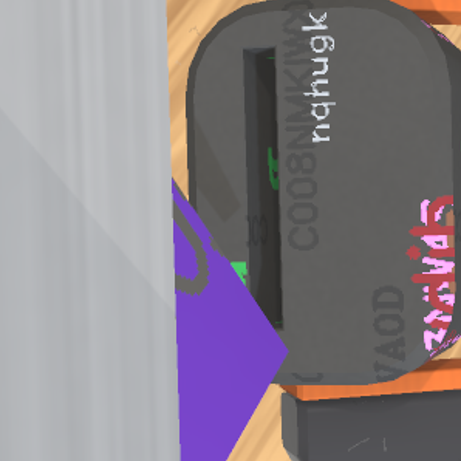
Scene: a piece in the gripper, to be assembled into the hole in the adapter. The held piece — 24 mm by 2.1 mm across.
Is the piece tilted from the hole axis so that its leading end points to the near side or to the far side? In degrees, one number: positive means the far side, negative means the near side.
-1
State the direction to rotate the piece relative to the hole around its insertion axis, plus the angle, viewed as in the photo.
clockwise, 24°
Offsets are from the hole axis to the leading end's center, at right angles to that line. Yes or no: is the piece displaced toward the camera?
No
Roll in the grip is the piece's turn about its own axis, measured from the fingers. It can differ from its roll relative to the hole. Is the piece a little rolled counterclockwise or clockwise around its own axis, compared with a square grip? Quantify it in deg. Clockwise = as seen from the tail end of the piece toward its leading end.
23° counterclockwise
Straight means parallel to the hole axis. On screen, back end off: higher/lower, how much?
Lower, 24°
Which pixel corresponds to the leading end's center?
[199, 235]
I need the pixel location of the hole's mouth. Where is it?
[261, 189]
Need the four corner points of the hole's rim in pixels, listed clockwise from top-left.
[242, 48], [273, 46], [281, 329], [250, 329]
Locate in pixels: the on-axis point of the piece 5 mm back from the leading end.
[176, 264]
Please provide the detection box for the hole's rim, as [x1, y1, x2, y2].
[242, 46, 281, 329]
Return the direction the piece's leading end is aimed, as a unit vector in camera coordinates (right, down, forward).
[0.19, -0.45, 0.87]
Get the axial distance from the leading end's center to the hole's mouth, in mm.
11.2
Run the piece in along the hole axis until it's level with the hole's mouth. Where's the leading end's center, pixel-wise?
[246, 232]
